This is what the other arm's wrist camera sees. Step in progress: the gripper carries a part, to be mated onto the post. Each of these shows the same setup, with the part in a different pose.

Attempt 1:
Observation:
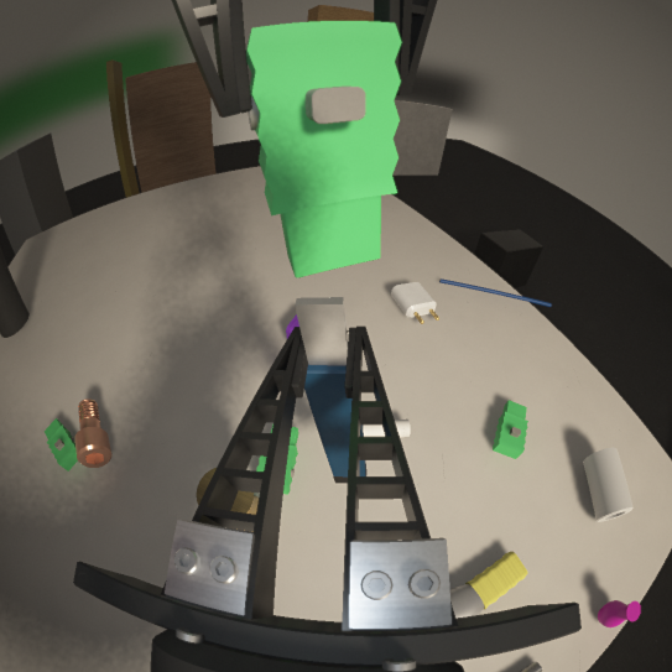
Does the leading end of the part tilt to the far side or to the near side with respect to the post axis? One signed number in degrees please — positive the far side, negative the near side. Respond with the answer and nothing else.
0

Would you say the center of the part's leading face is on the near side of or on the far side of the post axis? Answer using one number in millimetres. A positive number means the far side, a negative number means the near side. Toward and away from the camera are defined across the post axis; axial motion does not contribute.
1.9

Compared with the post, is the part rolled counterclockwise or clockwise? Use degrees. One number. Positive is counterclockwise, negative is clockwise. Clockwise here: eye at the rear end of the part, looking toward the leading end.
22

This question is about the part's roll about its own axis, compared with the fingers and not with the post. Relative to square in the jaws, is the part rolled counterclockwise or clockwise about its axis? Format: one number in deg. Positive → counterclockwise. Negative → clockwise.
-9

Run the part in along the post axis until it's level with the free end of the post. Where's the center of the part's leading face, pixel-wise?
(336, 293)

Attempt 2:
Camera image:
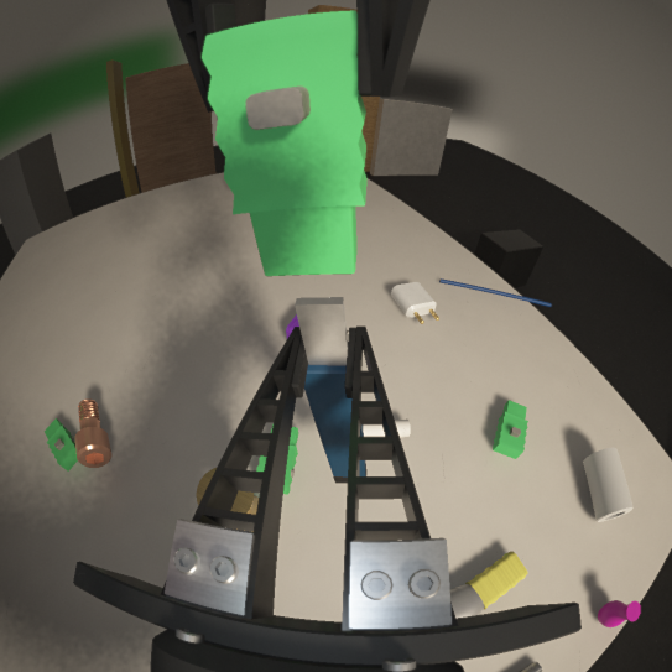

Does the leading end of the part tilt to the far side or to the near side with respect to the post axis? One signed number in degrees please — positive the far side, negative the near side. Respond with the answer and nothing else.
1

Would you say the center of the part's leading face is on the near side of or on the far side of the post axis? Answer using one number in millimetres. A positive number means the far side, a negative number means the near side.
-0.3

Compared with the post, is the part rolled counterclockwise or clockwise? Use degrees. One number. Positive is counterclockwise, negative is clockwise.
0

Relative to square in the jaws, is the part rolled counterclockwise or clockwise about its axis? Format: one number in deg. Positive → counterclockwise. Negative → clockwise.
21

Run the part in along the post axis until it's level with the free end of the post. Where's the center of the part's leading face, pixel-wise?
(318, 301)

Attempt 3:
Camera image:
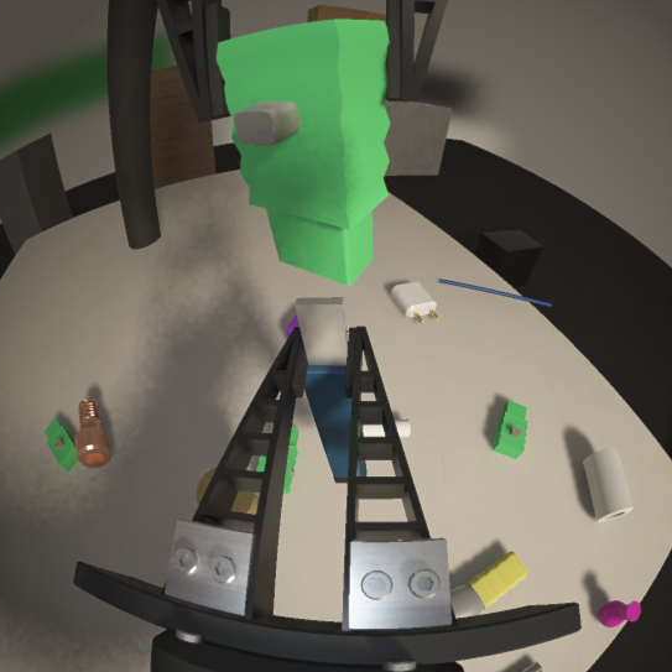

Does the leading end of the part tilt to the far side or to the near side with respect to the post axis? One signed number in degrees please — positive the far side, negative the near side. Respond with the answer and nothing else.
7

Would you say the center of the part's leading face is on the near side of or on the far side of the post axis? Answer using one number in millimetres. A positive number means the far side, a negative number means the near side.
1.3

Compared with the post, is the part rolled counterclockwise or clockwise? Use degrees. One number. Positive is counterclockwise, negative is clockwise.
-29

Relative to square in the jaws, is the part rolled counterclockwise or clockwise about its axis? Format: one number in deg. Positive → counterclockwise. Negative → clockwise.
-29

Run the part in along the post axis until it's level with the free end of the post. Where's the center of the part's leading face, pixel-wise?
(329, 295)

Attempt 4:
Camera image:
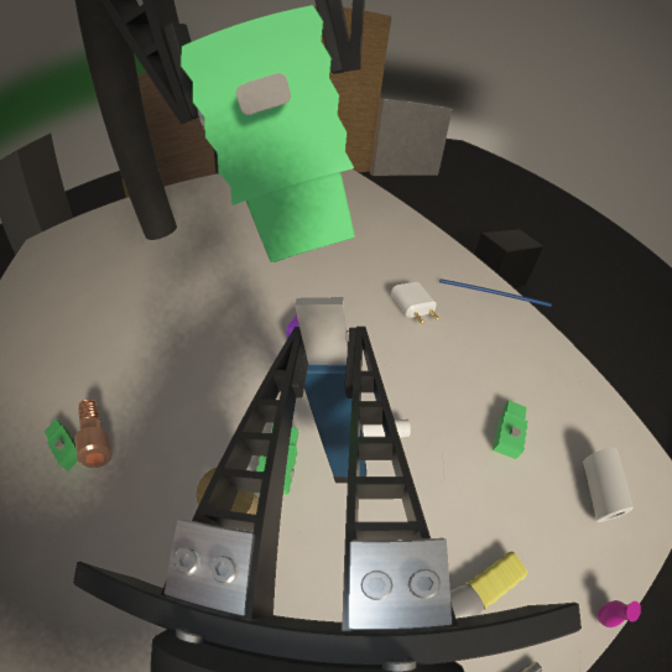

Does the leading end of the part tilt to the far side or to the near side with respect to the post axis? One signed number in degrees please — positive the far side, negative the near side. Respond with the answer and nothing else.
-2

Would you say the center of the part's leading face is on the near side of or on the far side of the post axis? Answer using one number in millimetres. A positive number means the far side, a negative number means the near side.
5.5

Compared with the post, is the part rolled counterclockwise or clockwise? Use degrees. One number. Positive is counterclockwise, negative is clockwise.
15

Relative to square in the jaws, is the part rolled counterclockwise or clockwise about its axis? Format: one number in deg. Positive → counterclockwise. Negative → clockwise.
15

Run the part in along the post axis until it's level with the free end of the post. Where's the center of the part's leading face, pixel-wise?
(317, 287)

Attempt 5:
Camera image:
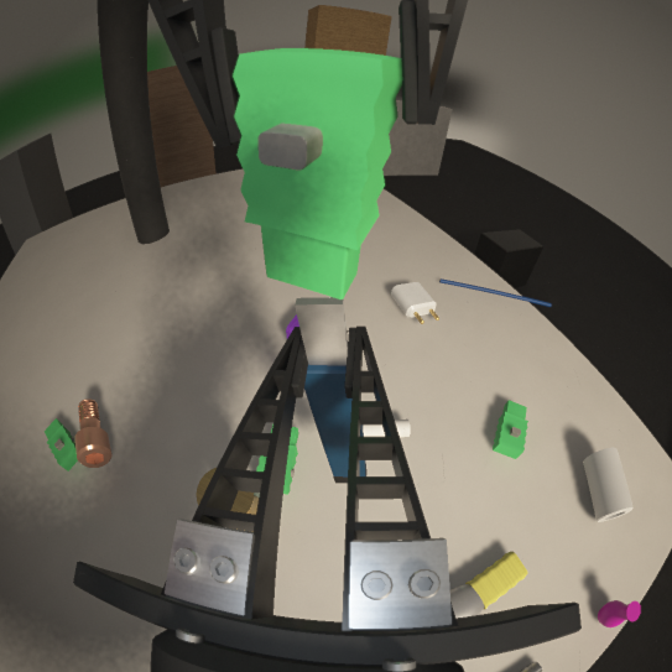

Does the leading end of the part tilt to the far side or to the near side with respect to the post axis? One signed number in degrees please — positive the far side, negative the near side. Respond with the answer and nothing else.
8

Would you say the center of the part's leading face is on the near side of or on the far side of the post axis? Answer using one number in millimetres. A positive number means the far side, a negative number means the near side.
2.4

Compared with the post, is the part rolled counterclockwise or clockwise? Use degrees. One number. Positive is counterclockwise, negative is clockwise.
-17

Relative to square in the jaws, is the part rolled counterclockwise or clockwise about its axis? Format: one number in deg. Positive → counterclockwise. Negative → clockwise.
-17

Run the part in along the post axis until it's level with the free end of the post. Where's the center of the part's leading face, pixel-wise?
(315, 295)

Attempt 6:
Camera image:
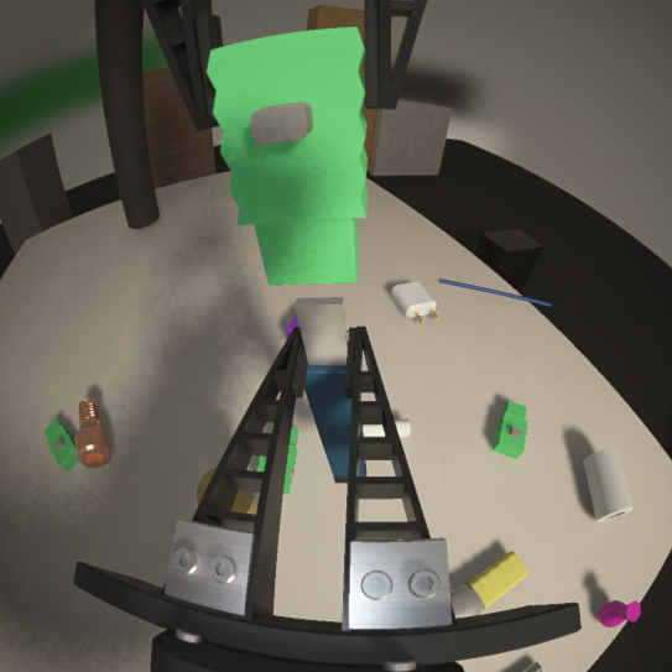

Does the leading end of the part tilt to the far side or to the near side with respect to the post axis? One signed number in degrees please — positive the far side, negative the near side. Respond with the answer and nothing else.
0

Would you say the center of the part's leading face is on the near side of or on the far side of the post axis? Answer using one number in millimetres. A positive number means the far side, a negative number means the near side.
0.0

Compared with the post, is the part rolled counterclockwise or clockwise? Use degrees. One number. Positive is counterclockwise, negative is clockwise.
0

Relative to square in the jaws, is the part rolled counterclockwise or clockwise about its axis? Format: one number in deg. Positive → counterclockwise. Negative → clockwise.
0

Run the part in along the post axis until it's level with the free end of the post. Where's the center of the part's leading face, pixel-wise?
(319, 300)

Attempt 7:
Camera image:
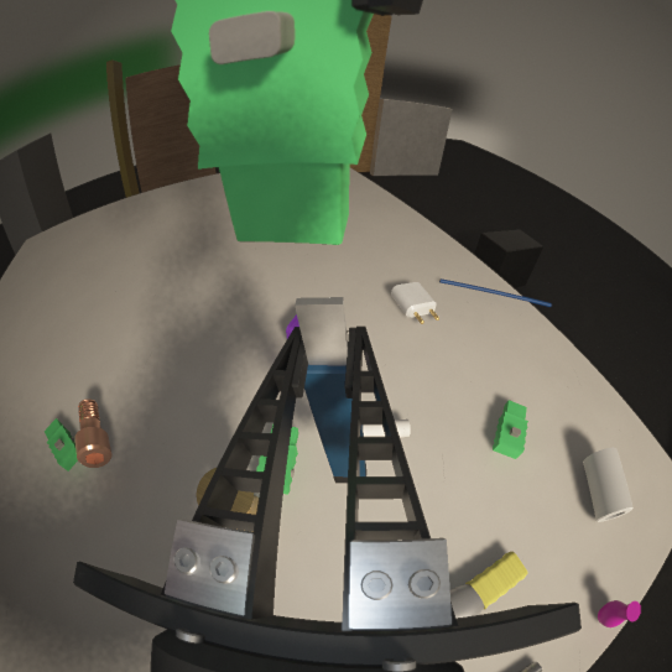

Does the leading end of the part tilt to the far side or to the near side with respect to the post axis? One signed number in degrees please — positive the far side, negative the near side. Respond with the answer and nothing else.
8

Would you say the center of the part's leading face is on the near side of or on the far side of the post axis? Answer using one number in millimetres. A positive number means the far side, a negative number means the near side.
-5.5

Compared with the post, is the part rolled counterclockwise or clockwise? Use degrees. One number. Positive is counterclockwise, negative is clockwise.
-3

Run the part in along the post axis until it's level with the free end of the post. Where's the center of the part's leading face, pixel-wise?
(309, 318)

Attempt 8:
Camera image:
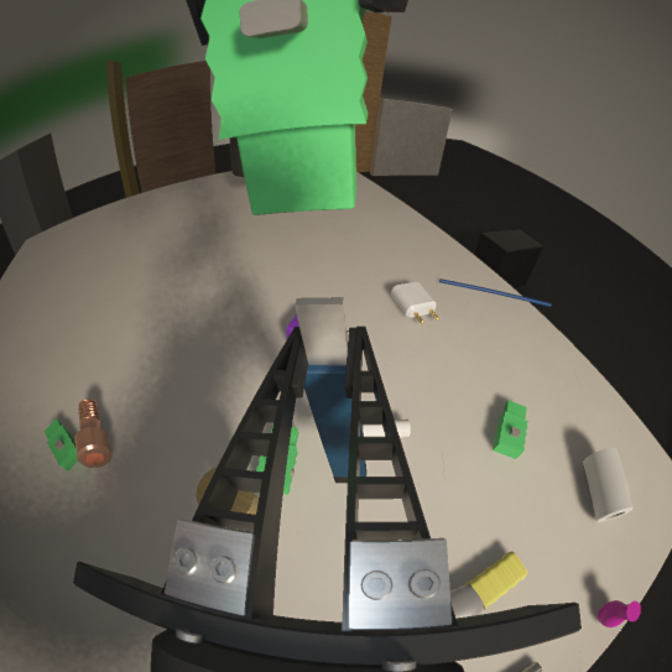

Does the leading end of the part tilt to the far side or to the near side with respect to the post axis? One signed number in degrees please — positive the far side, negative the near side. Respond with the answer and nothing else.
0

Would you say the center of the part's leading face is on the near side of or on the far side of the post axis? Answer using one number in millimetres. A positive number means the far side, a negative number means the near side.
-0.2

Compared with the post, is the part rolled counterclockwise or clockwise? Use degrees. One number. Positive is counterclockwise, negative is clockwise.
0

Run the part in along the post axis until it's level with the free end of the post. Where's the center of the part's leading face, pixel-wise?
(319, 301)
